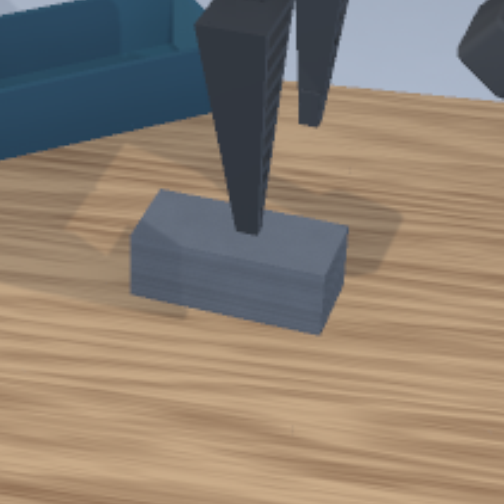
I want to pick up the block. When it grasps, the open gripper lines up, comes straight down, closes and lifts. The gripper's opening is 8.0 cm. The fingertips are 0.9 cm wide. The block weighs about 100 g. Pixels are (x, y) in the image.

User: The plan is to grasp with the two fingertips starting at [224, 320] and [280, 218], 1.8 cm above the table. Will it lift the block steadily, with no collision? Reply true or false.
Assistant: true
